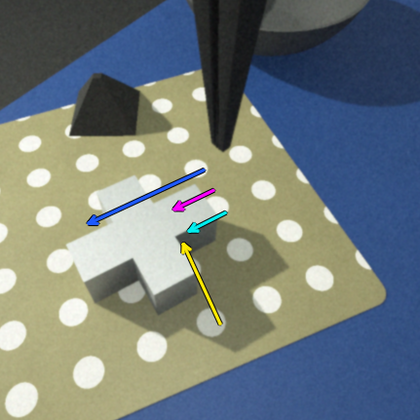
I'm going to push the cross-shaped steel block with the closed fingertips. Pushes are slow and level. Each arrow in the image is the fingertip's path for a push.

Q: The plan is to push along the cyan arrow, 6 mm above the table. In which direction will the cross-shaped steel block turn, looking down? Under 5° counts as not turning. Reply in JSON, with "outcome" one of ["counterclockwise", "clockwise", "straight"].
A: {"outcome": "straight"}
